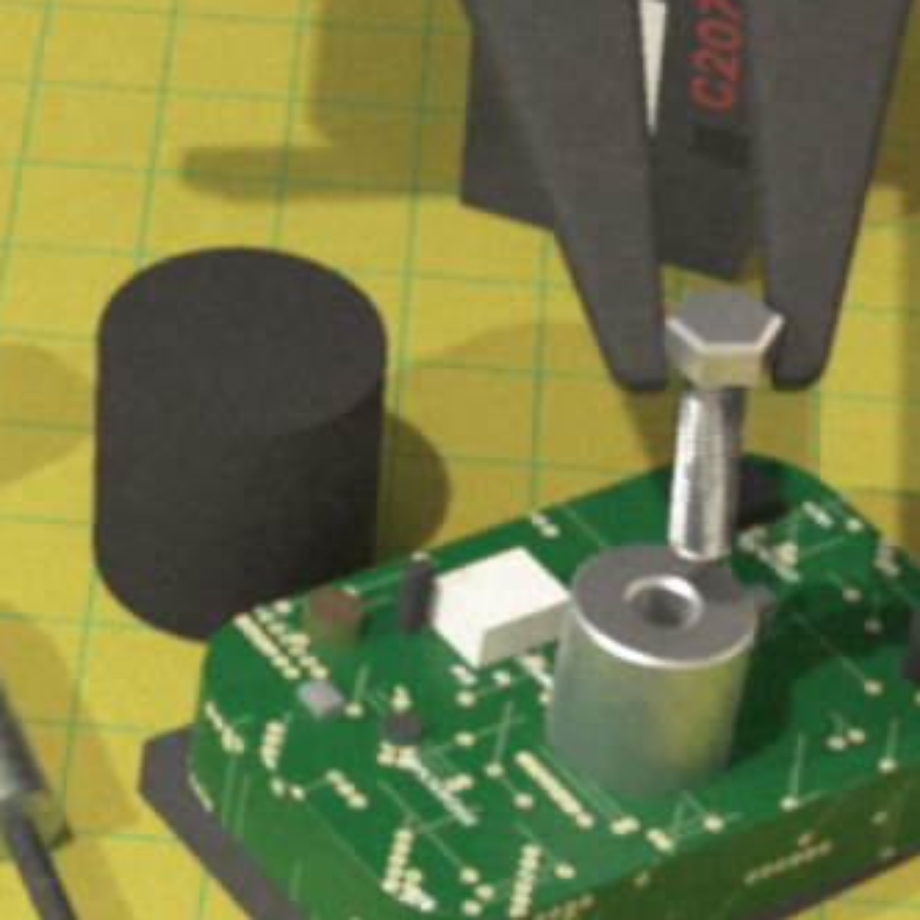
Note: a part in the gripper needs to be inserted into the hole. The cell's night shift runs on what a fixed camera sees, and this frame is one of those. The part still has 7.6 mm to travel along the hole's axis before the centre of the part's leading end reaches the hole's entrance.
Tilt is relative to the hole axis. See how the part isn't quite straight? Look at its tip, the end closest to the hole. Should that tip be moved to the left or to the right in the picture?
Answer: Left
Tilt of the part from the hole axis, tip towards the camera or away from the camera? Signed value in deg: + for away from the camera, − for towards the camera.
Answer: 1
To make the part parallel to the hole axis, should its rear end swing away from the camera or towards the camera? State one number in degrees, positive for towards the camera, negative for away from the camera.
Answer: -1
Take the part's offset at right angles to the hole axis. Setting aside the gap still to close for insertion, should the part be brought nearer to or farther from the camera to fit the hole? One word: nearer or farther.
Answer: nearer
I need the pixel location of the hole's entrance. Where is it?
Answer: (663, 602)
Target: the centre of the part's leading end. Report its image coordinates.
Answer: (700, 541)
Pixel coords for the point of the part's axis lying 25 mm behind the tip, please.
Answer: (722, 332)
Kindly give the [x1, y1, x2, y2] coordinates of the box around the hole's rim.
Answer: [631, 581, 696, 623]
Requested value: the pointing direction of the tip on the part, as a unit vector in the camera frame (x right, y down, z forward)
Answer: [0.02, 0.80, 0.60]
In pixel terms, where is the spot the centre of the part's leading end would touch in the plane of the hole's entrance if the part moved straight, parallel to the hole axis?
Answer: (687, 602)
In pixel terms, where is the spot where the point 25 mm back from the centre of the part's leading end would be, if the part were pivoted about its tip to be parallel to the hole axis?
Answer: (743, 332)
